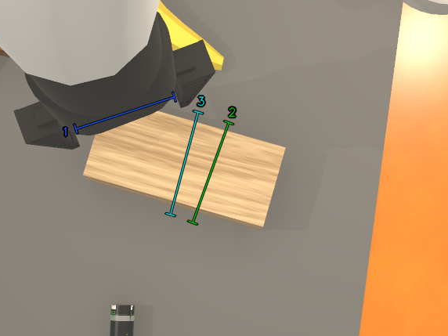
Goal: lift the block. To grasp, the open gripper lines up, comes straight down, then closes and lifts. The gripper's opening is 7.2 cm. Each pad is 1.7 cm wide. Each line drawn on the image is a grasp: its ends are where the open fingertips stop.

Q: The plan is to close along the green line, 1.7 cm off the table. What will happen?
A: It's held firmly, and lifts cleanly.
